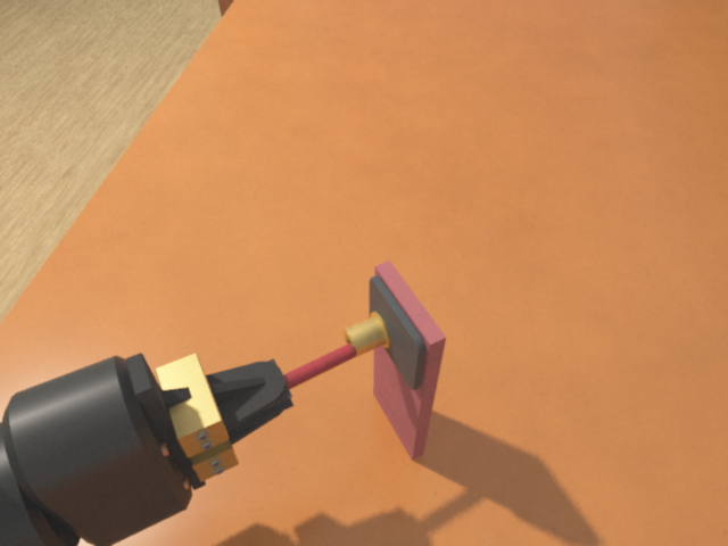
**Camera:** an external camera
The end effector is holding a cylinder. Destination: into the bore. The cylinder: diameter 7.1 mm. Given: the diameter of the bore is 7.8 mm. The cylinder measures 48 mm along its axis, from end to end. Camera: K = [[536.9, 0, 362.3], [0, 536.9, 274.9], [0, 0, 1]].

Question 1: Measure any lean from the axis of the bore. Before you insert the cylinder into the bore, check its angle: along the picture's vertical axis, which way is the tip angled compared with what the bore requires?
Up
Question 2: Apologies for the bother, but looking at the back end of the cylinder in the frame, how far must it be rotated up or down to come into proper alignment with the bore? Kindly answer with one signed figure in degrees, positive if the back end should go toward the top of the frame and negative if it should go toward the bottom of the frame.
+2.2°
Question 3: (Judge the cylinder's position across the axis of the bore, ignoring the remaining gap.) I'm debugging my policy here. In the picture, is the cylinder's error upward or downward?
Downward
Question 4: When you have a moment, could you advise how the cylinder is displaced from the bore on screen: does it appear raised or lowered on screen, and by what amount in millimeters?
Lowered, 3.4 mm
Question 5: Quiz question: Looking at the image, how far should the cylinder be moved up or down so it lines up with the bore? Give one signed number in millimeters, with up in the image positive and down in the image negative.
+3.4 mm
